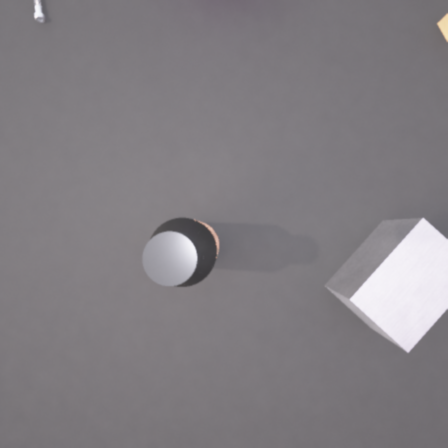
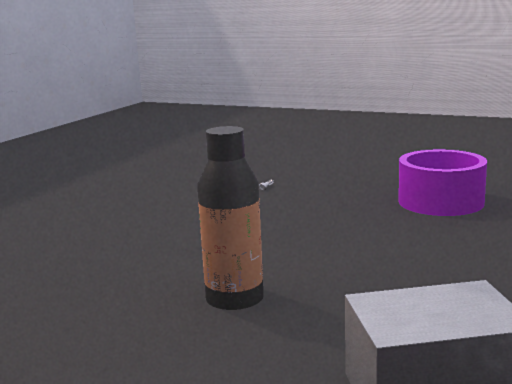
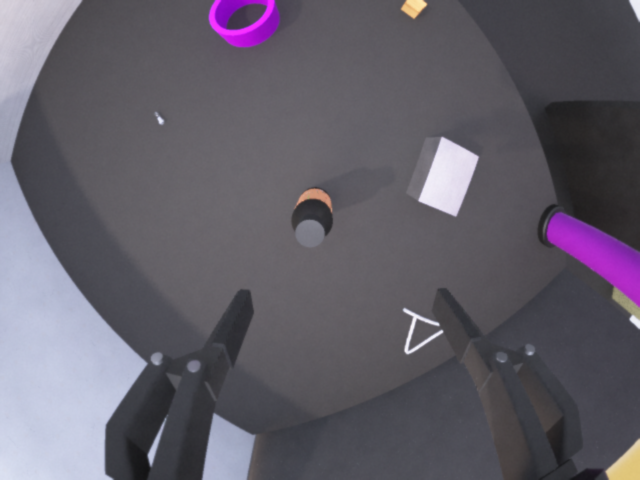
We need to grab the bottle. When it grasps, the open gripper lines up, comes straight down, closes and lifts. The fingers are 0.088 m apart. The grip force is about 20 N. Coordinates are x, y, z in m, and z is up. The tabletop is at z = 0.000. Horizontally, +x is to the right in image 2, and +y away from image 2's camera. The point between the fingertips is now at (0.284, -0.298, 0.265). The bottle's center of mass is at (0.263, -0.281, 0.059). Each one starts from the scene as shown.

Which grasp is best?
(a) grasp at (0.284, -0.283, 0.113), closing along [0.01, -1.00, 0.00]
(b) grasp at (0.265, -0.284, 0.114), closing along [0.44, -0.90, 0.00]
(b)
